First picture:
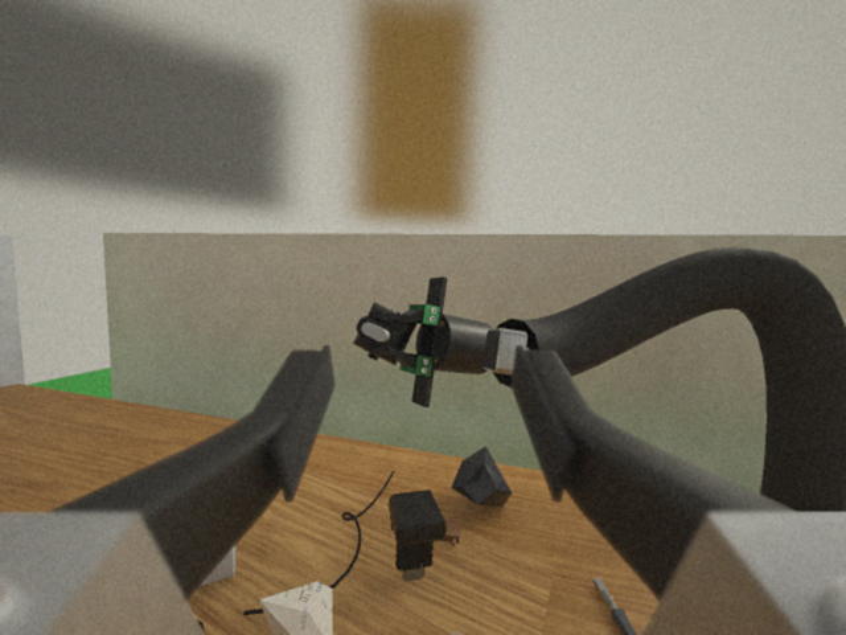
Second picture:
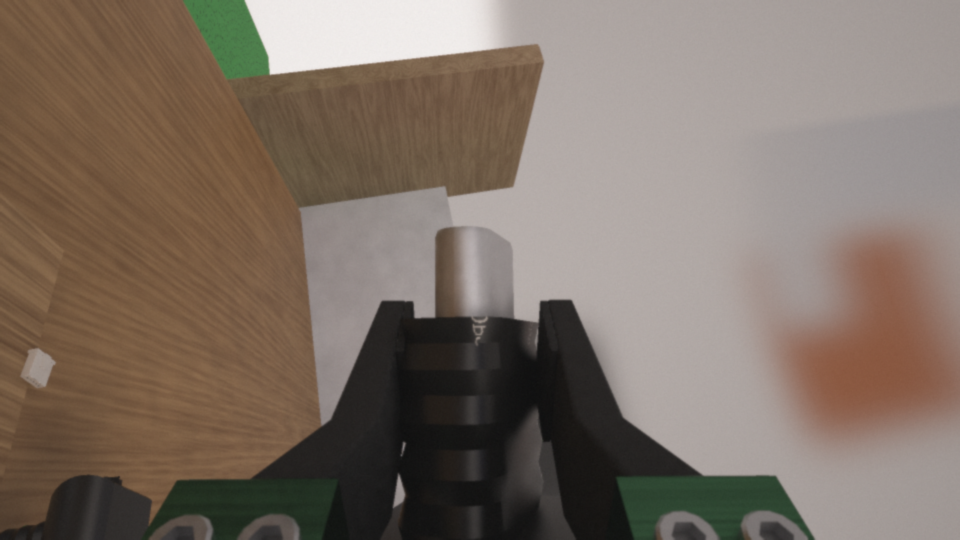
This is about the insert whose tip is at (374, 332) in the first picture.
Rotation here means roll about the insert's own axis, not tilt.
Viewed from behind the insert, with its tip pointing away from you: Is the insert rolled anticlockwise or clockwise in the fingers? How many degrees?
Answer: anticlockwise, 19 degrees
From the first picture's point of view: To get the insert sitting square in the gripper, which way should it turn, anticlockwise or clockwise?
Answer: anticlockwise
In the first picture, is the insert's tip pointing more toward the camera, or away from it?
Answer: toward
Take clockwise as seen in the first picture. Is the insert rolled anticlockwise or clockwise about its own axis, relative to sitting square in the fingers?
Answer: clockwise
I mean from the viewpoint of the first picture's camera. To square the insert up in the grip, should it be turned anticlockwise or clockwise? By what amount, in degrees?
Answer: anticlockwise, 19 degrees
